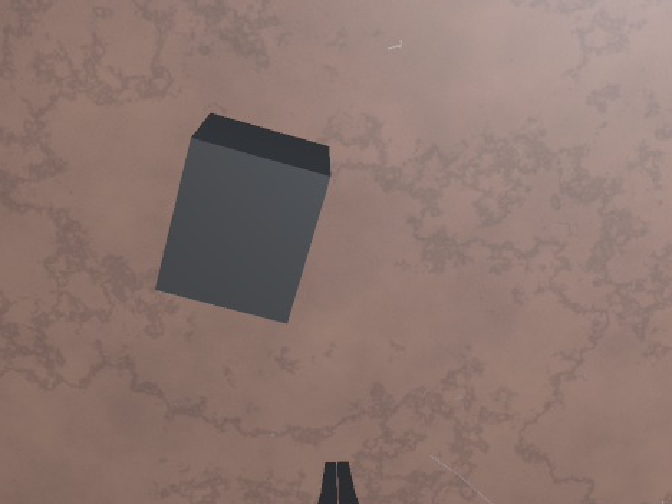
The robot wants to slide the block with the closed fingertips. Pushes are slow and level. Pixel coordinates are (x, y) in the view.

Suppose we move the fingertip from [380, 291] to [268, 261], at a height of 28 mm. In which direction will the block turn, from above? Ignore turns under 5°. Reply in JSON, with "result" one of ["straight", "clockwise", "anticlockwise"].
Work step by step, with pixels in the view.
In the view, it goes mostly left.
The center of mass is at [247, 213].
The push's line passes below the center of mass.
Pushing left, below the center of mass, turns it clockwise.
Answer: {"result": "clockwise"}
